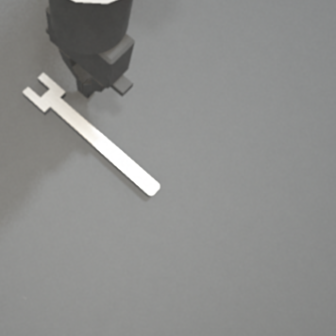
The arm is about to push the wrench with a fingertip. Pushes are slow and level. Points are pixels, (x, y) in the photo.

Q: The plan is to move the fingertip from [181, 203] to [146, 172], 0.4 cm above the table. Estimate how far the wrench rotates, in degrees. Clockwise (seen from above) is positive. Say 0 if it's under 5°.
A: 0
